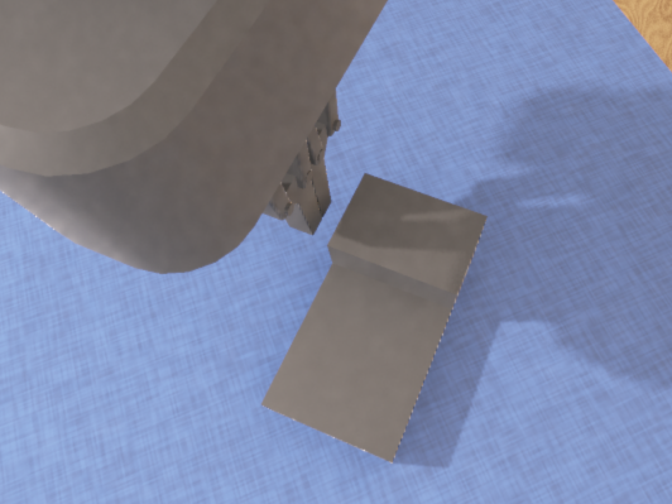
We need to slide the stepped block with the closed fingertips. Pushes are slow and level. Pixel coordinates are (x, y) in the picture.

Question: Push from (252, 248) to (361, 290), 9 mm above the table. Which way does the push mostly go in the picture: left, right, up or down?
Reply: right

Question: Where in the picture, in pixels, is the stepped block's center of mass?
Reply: (386, 299)

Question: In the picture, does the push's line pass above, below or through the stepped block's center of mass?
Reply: Through it

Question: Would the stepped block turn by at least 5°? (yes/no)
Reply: no
